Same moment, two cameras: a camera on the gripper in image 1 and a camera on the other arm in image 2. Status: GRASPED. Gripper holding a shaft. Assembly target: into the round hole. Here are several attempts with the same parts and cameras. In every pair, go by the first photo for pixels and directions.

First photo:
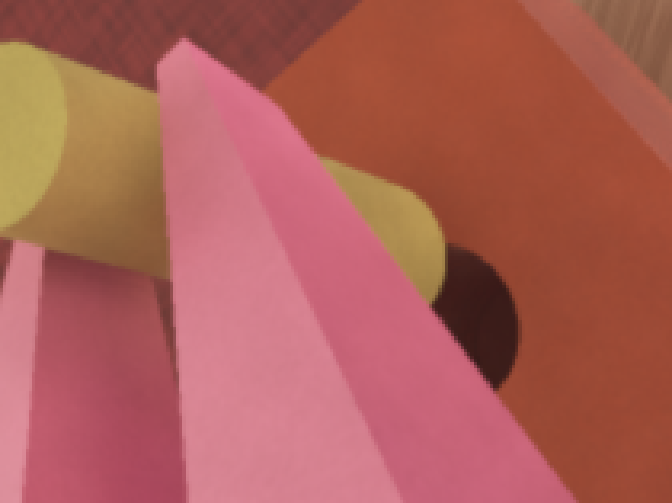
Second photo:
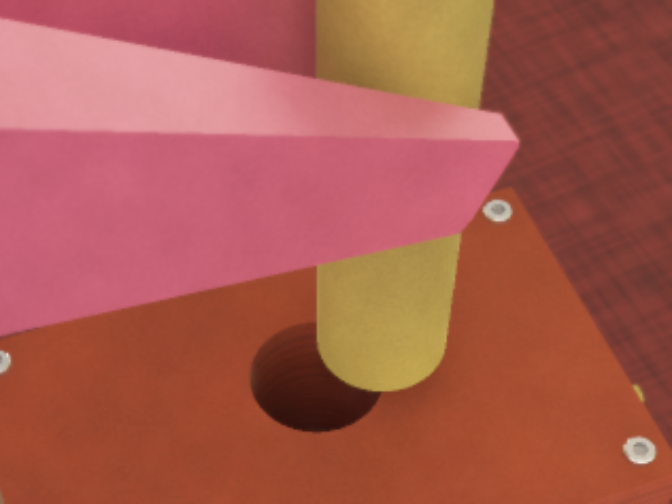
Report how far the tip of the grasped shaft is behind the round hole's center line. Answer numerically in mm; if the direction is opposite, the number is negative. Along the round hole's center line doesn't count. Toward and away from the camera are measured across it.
10.6

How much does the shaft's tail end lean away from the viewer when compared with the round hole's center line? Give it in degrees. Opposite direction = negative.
0

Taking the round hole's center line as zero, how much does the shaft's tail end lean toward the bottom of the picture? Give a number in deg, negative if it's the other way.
0

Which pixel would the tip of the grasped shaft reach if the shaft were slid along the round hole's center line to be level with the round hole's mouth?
[385, 257]

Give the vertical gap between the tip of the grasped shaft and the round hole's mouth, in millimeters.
2.6

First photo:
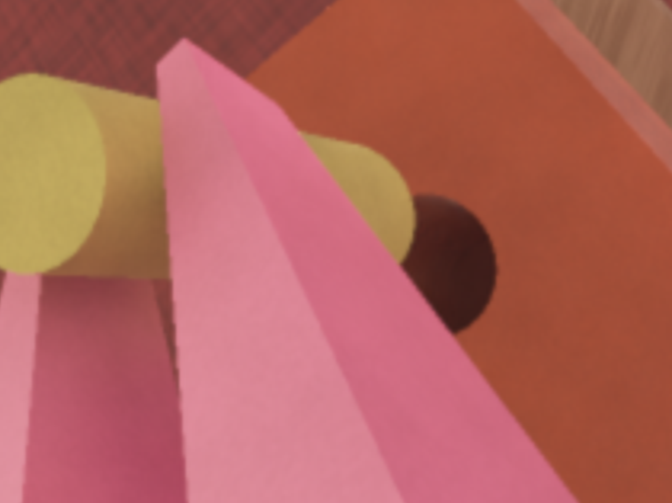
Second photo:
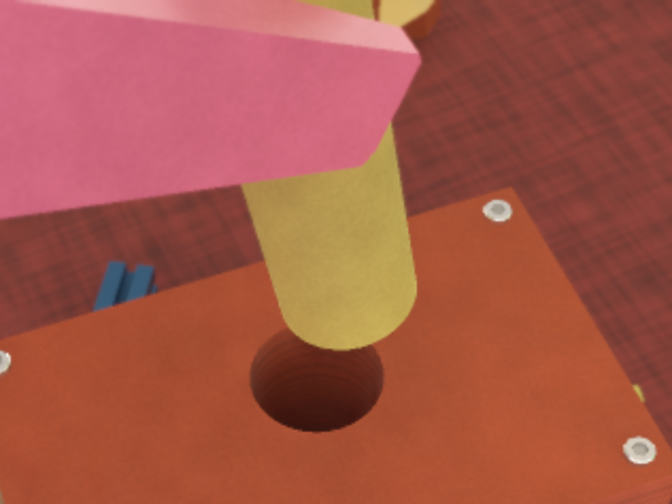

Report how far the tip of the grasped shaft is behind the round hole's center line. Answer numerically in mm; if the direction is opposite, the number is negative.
5.0

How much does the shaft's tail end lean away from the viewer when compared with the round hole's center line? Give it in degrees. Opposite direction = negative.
-7

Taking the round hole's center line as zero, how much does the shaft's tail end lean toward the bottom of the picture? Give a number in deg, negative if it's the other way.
7

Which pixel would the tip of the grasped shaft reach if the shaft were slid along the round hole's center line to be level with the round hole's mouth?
[404, 238]

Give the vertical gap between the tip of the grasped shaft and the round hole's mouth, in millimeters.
19.7

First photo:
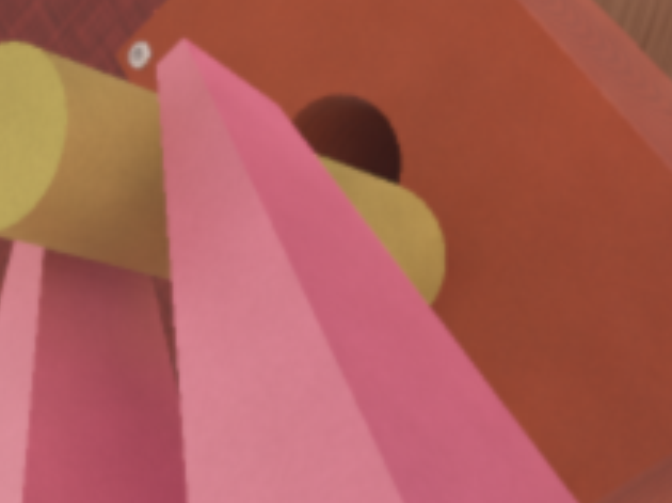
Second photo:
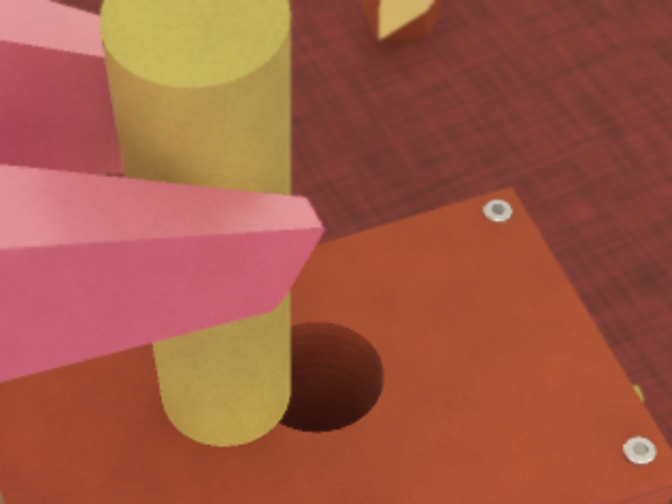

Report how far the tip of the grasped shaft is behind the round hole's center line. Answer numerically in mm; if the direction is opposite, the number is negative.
-10.7

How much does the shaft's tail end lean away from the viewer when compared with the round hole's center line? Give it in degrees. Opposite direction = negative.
-2

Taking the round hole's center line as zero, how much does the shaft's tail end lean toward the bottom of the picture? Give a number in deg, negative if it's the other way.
-2

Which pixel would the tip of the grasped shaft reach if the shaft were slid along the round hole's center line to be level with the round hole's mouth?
[378, 255]

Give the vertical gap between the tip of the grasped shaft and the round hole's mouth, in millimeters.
0.7

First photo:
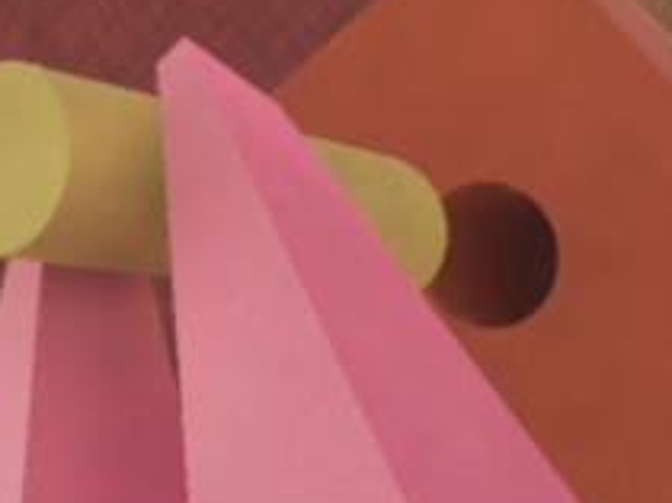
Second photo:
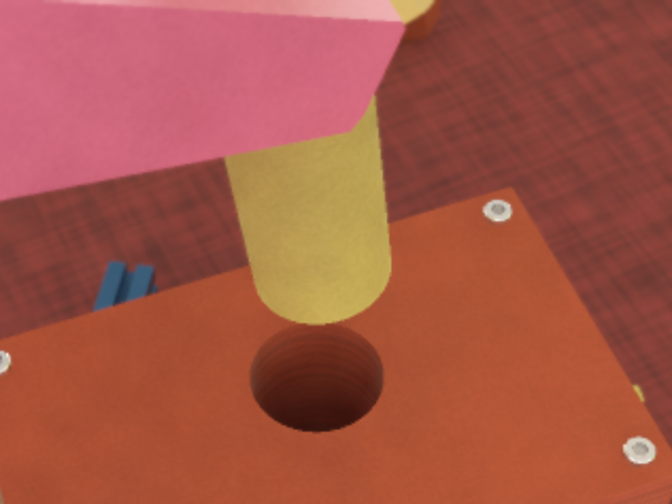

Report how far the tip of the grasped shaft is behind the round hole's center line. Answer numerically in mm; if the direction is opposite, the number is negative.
5.4

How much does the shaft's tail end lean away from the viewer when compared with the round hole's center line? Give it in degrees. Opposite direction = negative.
-3

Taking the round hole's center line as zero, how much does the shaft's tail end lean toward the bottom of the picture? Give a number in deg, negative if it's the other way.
5

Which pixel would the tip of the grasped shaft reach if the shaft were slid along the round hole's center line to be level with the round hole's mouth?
[450, 256]

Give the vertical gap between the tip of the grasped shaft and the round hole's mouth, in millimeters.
21.6

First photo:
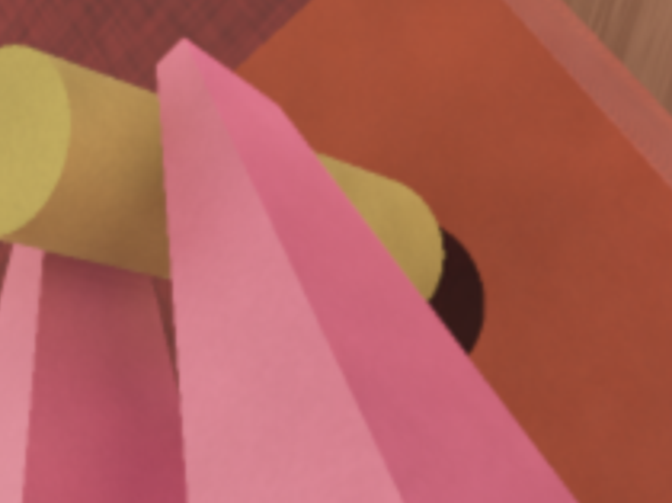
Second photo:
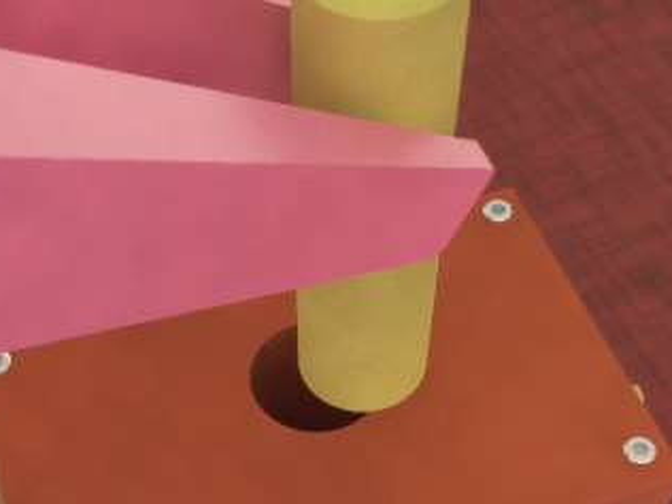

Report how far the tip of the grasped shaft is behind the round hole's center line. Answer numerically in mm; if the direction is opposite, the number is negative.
6.8

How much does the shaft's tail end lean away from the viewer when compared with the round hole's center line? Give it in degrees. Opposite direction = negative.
0

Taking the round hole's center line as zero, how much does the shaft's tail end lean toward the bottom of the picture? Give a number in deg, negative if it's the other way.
0

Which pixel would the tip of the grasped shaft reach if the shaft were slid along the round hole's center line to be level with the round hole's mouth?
[373, 250]

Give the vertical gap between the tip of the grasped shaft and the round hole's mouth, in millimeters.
0.2

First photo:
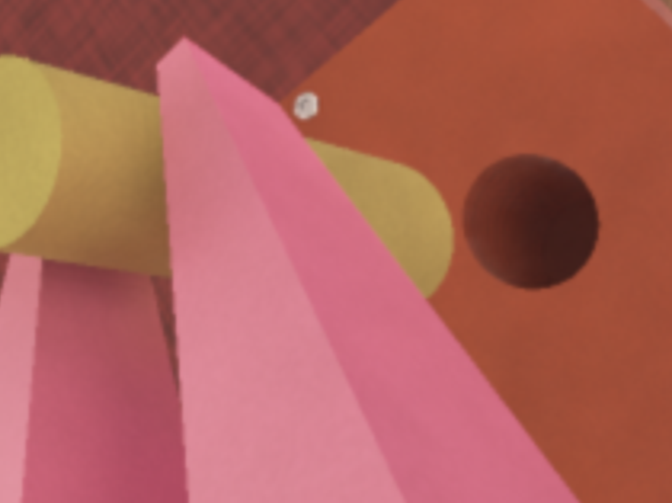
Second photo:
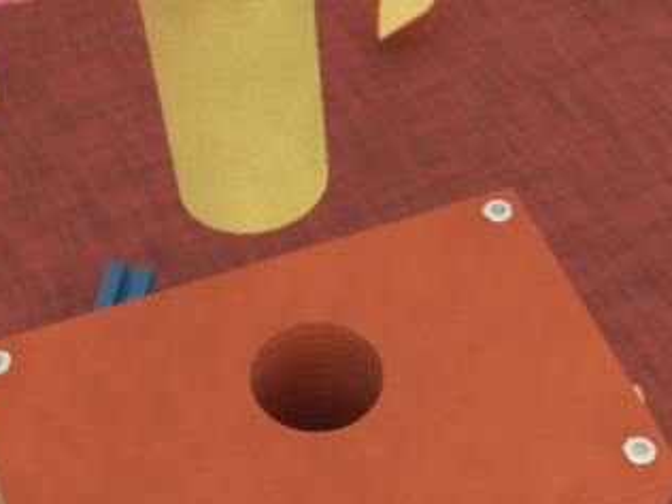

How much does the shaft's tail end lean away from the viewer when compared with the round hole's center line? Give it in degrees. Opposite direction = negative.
1

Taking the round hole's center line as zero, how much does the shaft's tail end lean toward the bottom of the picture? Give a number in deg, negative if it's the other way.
6

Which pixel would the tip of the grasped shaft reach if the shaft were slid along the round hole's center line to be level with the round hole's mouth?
[504, 283]

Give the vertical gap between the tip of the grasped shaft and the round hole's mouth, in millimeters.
40.9
